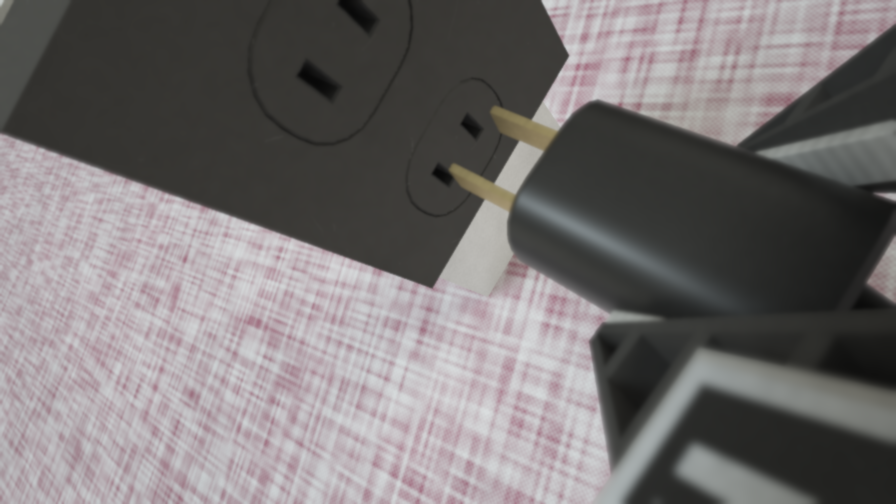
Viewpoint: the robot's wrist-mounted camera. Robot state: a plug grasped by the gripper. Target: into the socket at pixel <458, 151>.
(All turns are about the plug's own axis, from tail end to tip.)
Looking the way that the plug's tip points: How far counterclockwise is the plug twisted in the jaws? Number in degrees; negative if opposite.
10
